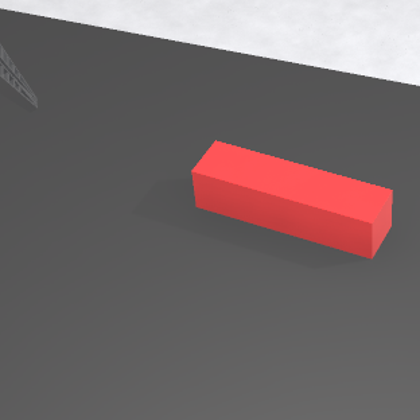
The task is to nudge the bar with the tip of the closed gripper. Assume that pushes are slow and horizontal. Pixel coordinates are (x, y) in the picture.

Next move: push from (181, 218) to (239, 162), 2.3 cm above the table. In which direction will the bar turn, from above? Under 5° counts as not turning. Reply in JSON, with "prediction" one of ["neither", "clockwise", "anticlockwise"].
{"prediction": "clockwise"}
